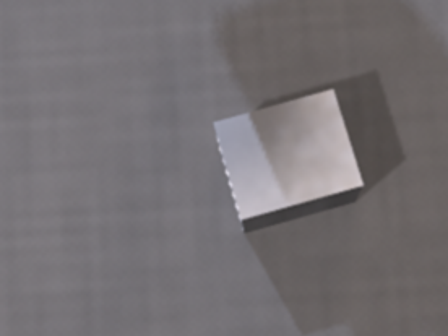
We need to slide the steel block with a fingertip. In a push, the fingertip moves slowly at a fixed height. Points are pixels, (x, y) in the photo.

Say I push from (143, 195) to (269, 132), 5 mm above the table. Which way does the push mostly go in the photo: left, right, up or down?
right

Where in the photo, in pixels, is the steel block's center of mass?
(287, 163)

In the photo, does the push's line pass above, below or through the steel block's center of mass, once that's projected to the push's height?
Above it

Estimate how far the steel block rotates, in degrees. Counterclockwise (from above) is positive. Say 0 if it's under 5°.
-33
